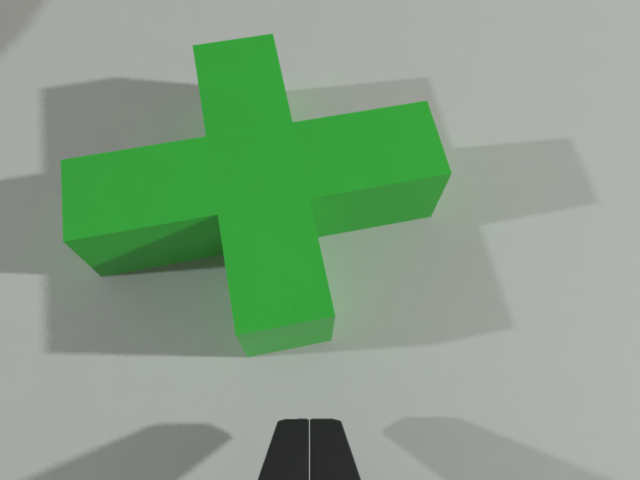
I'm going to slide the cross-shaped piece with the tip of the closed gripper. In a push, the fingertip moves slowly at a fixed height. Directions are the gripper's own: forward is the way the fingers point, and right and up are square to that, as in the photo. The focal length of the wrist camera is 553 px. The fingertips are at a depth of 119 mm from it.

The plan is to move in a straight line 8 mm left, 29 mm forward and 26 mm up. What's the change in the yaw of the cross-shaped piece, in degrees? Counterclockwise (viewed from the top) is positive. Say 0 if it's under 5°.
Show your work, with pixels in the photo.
The push goes from (309, 424) to (275, 255).
In the photo, it goes mostly up.
The center of mass is at (260, 190).
The push's line passes through the center of mass.
Pushing up, through the center of mass, slides it with almost no turn.
Answer: 0
